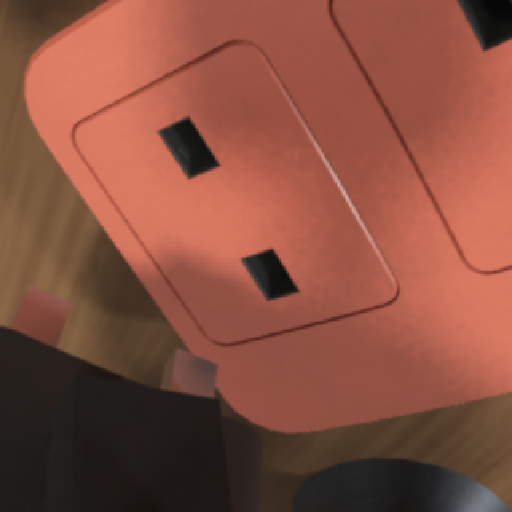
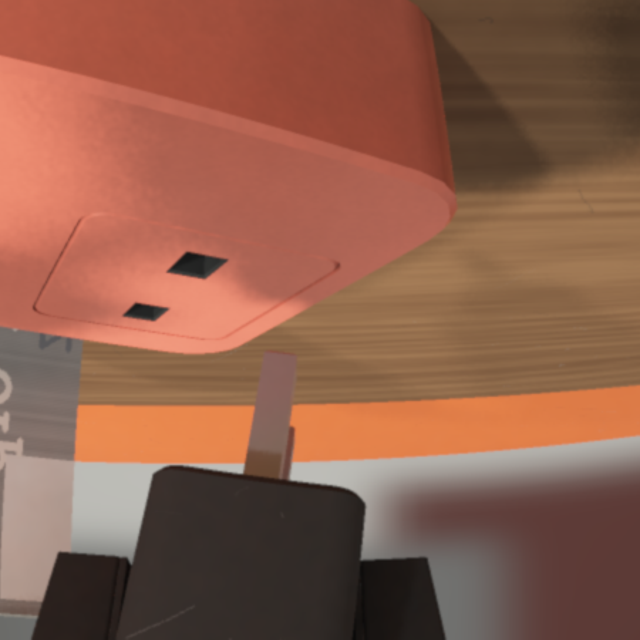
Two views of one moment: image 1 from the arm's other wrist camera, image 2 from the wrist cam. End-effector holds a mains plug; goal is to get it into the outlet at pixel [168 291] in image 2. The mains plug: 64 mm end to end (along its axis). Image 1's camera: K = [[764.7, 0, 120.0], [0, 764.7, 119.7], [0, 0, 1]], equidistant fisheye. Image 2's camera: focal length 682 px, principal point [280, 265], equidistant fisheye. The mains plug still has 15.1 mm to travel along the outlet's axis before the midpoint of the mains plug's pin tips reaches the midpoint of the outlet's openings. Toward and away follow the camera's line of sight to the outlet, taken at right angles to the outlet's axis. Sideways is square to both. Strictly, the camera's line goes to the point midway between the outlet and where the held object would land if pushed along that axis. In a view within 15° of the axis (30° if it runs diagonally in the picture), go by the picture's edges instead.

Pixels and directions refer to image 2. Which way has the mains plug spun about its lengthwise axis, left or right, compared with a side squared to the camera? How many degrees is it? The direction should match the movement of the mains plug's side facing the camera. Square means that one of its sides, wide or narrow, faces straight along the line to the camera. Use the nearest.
4° left
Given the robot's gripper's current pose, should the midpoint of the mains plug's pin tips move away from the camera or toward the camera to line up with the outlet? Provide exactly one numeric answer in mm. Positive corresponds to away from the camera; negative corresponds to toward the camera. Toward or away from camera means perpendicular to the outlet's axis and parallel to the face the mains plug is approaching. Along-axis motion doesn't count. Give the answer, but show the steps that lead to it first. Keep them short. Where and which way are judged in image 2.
Image 2: leading end at [282, 400], outlet at [168, 291]
Image 1: leading end at [119, 332], outlet at [230, 214]
Let g be the gap along the axis, d the offset away from image 2's camera, and s the offset to the right in image 2
s ≈ 16.4 mm
In image 2 it looks 14.3 mm out along the axis: 0.94 g + 0.33 d - 0.03 s = 14.3
In image 1 it looks -3.7 mm across the axis (right is positive): -0.99 d - 0.13 s = -3.7
Solving: g = 15.2 mm, d = 1.6 mm
Answer: -1.6
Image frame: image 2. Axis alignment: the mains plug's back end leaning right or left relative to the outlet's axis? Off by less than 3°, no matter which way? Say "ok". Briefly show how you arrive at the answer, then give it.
Leading end at [282, 400]
30 mm back along its center line: [248, 613]
If it were straight, that would be at [282, 616]
The difference has a component of 38.1 px left
At about 7.83 px/mm, that's 38.1 / 7.83 = 4.9 mm
Its back end leans asin(4.9 / 30) = 9° that way, so its leading end points right
Answer: left
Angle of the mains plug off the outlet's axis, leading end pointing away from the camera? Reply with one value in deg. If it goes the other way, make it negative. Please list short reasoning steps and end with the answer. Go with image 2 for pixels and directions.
If it were straight, the mains plug would be seen about 79° from end-on
It's seen about 64° from end-on
Its back end leans 79 - 64 = 15° toward the camera, so its leading end points away from the camera
Answer: 15
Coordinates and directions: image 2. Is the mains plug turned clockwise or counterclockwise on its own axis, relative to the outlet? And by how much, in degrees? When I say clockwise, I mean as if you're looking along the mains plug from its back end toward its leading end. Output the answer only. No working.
30° counterclockwise
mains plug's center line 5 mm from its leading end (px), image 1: [113, 358]
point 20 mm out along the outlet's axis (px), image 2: [161, 431]
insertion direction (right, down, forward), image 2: [0.00, -0.93, 0.37]
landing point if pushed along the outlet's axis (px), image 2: [281, 298]
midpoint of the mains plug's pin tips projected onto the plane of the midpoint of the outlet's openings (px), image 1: [165, 269]
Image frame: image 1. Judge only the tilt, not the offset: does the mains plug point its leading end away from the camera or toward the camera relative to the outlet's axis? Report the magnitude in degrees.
8° away
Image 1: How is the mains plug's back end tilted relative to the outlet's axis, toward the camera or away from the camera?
toward
